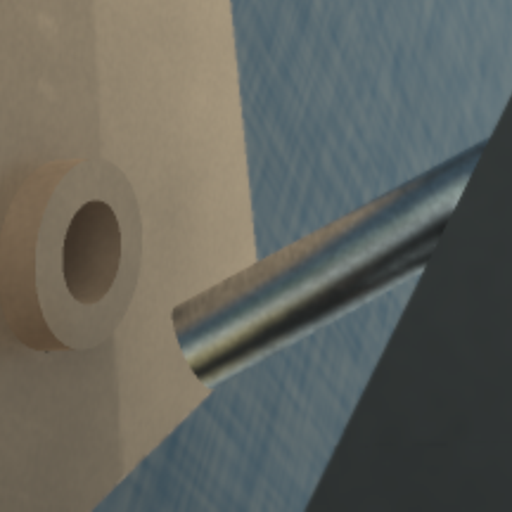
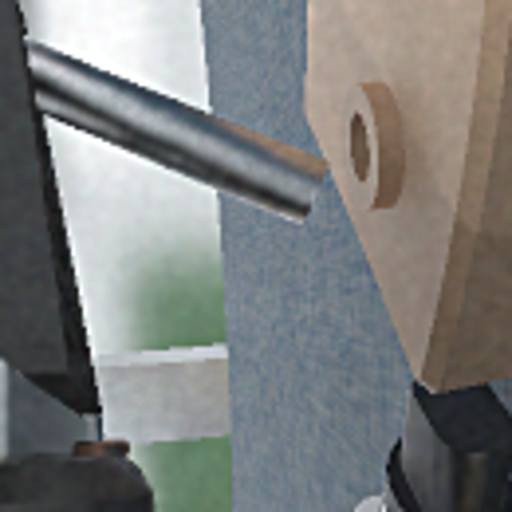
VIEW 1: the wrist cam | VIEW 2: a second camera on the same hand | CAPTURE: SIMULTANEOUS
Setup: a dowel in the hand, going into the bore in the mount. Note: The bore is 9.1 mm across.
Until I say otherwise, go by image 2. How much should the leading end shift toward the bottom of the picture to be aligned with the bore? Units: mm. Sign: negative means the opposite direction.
-4.9
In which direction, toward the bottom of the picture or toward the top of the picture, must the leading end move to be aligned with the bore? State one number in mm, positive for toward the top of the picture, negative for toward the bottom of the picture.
4.9
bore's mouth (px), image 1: (93, 251)
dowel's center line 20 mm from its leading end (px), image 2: (160, 129)
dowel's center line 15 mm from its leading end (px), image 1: (348, 262)
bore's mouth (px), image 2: (359, 147)
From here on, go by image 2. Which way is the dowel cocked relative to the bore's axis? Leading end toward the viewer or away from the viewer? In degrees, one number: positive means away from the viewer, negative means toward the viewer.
-7.4
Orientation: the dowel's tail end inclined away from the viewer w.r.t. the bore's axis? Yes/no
yes
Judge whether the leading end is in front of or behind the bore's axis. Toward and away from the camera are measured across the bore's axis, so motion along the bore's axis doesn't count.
in front
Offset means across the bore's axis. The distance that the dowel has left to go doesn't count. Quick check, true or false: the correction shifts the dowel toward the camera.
False
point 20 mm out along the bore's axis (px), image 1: (306, 241)
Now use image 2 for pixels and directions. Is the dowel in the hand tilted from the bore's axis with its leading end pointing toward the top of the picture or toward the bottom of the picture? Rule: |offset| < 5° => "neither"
down
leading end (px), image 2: (314, 192)
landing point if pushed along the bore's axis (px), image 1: (108, 350)
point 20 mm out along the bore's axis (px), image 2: (206, 164)
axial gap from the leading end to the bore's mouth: 8.3 mm
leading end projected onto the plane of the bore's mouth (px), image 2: (380, 184)
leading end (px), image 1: (195, 347)
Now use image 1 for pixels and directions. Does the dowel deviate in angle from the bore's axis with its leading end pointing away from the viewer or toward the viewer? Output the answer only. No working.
toward
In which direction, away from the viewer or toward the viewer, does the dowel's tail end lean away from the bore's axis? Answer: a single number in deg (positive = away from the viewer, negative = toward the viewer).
11.3
